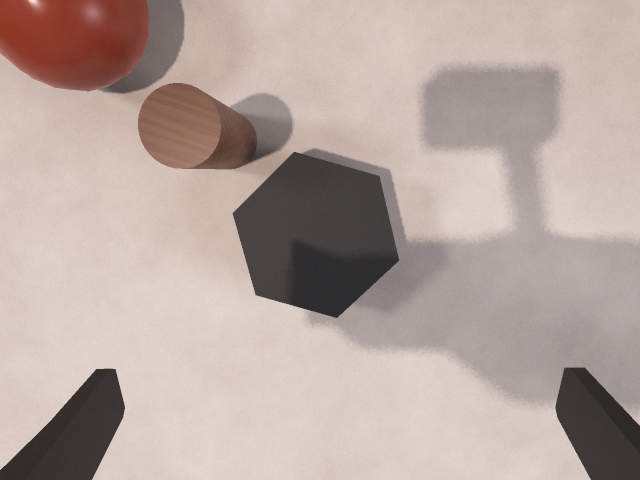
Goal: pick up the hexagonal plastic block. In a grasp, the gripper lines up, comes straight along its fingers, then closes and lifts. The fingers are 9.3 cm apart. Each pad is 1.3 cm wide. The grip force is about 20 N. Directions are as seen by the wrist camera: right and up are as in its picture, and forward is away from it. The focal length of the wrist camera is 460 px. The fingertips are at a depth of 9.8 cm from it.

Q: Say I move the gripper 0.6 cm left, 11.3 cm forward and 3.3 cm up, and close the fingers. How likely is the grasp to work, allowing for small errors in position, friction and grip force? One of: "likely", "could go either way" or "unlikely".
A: could go either way

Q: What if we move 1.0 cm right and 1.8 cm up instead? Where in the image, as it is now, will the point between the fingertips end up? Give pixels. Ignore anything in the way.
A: (382, 305)

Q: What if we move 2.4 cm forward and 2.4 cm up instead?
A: (333, 268)

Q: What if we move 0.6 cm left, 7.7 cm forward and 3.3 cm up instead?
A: (313, 236)
